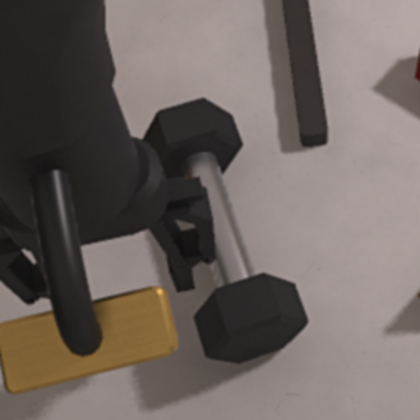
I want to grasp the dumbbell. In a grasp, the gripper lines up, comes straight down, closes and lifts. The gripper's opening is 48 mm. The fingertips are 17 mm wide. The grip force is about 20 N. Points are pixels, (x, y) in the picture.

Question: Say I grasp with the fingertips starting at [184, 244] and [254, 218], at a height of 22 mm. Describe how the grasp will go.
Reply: It's held firmly, and lifts cleanly.
